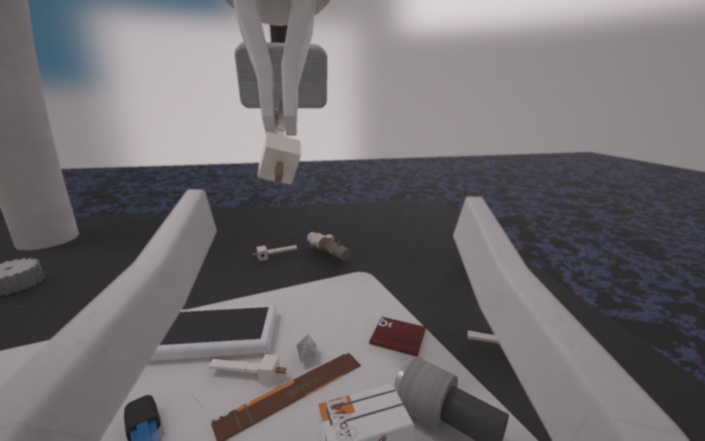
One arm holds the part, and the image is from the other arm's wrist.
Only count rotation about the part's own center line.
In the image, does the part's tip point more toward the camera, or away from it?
Toward
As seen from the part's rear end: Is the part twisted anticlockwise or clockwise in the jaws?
Anticlockwise
